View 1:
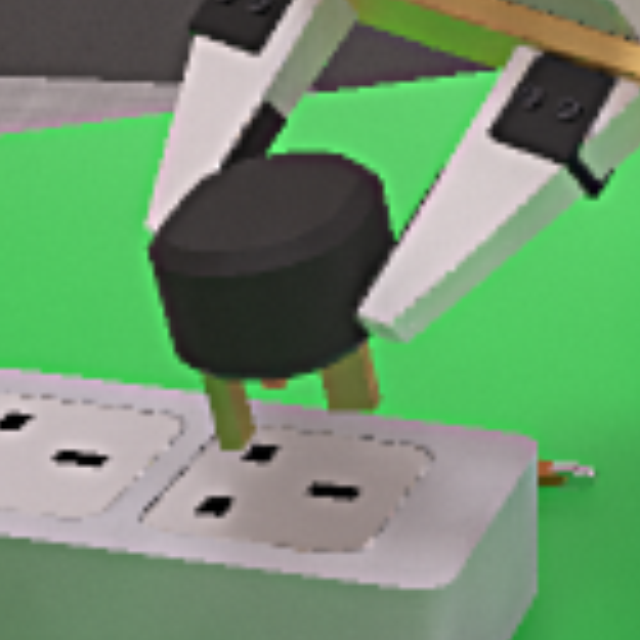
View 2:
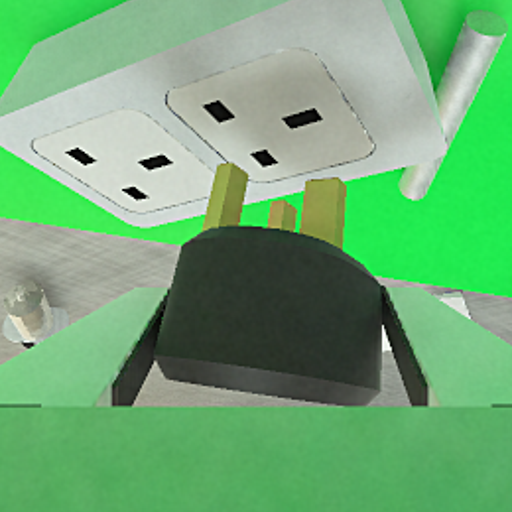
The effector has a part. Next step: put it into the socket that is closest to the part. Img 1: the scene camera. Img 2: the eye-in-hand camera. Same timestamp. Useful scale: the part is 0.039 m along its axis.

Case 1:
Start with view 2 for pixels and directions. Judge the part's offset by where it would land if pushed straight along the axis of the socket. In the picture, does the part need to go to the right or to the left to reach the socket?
It needs to go to the left.
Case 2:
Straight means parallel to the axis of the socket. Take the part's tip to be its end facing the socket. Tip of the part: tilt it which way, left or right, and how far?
5.3° to the left
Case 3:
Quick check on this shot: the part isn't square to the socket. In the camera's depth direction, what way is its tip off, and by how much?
Toward the camera, 9.3°
